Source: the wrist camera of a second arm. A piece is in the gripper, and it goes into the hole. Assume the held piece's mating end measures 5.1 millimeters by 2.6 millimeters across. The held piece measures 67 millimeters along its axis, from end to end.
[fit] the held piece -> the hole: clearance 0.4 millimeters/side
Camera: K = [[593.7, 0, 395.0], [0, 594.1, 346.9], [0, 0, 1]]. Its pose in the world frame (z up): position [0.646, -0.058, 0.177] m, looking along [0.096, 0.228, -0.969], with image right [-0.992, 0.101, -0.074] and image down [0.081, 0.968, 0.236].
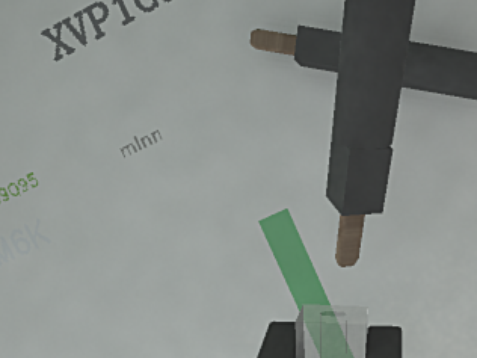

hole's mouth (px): [333, 313]
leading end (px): [346, 264]
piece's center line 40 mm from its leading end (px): [373, 55]
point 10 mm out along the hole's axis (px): [333, 269]
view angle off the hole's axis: 72 degrees
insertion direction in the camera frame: [-0.04, 0.93, 0.37]
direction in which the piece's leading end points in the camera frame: [-0.16, 0.78, 0.61]
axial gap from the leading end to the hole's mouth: 12.2 mm
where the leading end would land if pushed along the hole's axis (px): [345, 320]
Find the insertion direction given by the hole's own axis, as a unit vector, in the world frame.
[0.15, 0.98, -0.13]
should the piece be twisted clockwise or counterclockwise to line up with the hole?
clockwise
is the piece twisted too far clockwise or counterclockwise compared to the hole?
counterclockwise
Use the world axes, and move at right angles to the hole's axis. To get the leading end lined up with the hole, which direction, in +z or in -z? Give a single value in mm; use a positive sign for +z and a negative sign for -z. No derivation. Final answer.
-3.8
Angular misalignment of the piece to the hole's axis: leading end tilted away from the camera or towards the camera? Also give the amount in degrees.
away, 17 degrees
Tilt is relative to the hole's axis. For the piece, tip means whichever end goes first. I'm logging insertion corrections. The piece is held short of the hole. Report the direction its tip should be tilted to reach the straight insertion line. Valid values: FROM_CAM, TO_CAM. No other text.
TO_CAM
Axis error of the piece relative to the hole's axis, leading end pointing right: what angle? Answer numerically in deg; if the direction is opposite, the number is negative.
-6
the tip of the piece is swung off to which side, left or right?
left
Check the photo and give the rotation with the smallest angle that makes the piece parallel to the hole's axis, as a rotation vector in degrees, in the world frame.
[16, -1, 8]
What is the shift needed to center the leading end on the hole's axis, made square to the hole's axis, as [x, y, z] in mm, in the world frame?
[3.2, -1.0, -3.8]
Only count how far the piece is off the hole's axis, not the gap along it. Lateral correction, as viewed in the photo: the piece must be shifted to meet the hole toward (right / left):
Left
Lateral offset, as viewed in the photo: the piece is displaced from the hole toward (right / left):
Right
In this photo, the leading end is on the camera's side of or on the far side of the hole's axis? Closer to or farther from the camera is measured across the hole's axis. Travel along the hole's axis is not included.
camera's side
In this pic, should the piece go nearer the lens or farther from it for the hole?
Farther
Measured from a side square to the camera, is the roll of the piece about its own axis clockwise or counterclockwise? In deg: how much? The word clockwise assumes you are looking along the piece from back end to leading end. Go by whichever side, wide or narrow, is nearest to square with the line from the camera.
Unclear from this view: somewhere between 17 degrees counterclockwise and 46 degrees counterclockwise. I'd look again from closer, or from another side.
